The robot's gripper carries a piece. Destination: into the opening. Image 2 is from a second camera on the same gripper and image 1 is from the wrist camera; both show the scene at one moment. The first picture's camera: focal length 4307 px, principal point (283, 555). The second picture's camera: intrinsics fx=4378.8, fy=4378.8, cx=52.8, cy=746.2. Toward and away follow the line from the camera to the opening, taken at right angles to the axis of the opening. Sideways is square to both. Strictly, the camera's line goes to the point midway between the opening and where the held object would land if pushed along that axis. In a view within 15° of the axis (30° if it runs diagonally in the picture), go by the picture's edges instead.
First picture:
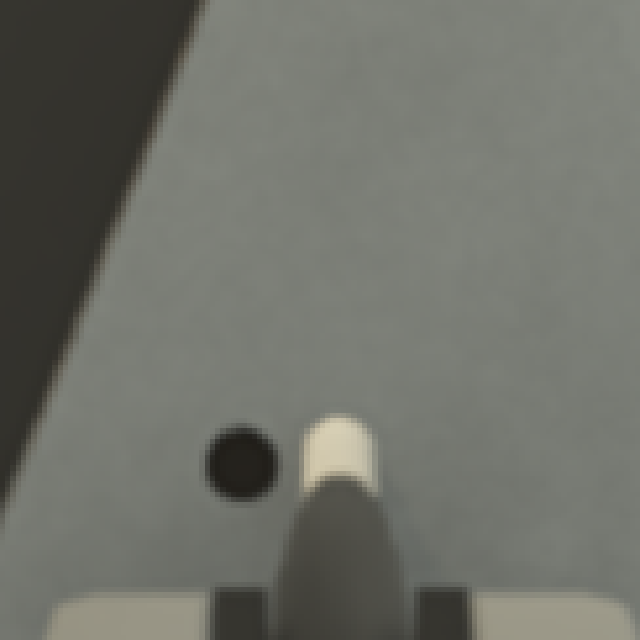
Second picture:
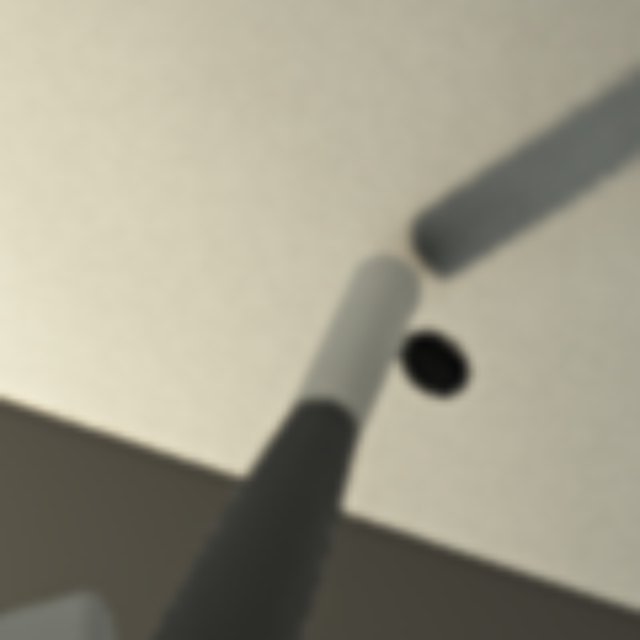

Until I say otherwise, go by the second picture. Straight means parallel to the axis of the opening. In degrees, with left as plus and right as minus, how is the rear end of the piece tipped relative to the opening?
-9.0°
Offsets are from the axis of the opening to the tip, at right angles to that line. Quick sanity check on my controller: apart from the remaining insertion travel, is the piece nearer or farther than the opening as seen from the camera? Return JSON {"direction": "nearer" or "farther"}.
{"direction": "nearer"}
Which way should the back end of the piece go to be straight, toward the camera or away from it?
Away from the camera, by 10.1°.
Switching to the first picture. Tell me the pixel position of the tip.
(339, 452)
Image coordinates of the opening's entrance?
(241, 464)
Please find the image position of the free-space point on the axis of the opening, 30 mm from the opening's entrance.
(235, 436)
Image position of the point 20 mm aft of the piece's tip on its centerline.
(340, 529)
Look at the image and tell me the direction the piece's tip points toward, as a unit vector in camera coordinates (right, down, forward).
[0.01, -0.21, 0.98]
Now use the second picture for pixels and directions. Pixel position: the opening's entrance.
(434, 364)
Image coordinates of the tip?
(386, 286)
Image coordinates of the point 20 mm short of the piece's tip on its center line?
(300, 479)
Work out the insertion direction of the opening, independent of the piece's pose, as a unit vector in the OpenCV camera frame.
[0.47, -0.54, 0.70]
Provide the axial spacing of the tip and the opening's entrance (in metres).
0.001
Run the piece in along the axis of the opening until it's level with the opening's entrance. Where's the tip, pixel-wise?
(398, 273)
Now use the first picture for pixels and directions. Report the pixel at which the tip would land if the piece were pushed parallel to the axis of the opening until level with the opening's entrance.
(339, 453)
